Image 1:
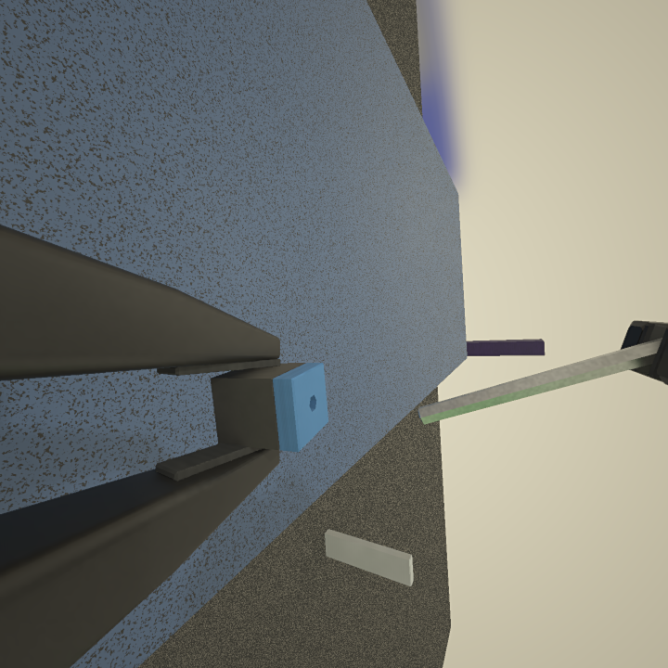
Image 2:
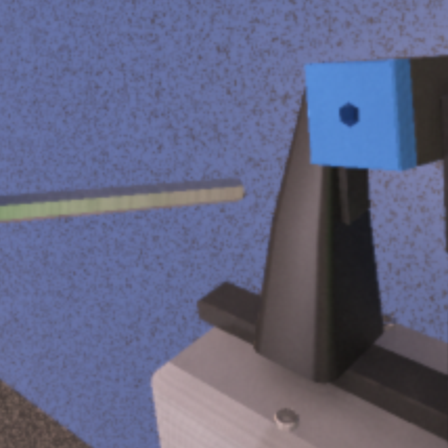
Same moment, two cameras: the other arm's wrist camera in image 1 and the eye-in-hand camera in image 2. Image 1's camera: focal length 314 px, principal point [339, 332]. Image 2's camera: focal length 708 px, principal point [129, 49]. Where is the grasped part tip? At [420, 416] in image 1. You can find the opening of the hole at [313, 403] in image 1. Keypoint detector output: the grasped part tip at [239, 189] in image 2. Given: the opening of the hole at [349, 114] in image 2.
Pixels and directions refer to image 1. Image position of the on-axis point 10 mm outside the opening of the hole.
[350, 404]
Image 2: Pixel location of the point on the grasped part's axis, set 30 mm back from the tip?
[40, 206]
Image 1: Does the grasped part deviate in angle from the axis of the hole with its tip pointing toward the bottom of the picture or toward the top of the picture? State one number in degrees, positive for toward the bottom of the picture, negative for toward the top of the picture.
17.7
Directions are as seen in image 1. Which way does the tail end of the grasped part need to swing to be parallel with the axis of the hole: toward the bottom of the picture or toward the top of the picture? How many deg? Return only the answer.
Down, 17.7 degrees
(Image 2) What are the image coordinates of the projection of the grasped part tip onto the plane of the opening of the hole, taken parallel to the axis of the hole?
[346, 163]
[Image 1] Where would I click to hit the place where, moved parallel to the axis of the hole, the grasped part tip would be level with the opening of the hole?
[297, 409]
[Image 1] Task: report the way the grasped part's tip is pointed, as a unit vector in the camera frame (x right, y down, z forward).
[-0.88, 0.35, 0.32]
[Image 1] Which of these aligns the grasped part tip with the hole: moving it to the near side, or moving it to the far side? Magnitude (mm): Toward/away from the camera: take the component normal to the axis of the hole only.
Far side, 8.2 mm
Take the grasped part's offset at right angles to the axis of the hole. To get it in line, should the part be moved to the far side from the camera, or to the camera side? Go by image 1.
To the far side from the camera, 8.2 mm.
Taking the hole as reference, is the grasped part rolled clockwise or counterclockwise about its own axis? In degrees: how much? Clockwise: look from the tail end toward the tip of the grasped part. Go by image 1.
Clockwise, 7.4 degrees
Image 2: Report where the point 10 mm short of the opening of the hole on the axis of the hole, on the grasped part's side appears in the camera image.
[314, 120]
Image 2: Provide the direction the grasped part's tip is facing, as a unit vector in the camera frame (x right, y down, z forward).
[0.93, 0.00, 0.38]
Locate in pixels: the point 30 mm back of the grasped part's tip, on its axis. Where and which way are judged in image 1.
[591, 368]
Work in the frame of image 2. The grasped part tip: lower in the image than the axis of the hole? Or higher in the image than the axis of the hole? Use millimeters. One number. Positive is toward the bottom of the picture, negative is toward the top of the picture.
7.9
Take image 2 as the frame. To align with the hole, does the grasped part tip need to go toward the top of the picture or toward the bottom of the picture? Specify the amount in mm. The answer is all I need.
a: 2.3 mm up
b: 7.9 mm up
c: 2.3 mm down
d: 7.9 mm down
b
